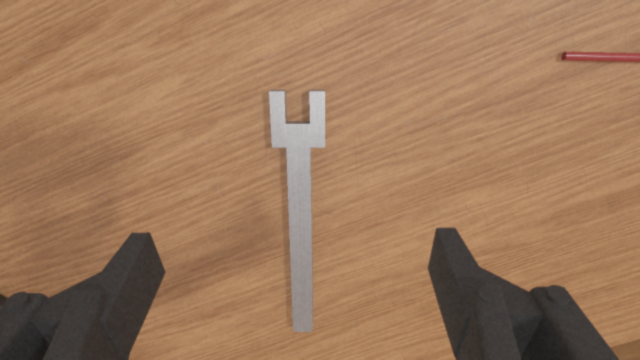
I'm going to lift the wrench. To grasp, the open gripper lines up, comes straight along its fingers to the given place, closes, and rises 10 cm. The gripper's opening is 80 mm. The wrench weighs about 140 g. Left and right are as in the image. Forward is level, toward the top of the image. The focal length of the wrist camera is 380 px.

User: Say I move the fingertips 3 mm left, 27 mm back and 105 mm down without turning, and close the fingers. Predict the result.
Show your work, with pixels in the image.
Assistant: Open fingertips: [233, 196] and [372, 194]
Their height above the table: 6 mm
Way in: clear.
The fingers overlap it by 4 mm from their tips.
Width at the pads: 12 mm
Once gripped, the pads press on it head-on.
Weight: about 140 g
Center of mass: [300, 212]
The pads can hold that.
Answer: It's held firmly, and lifts cleanly.
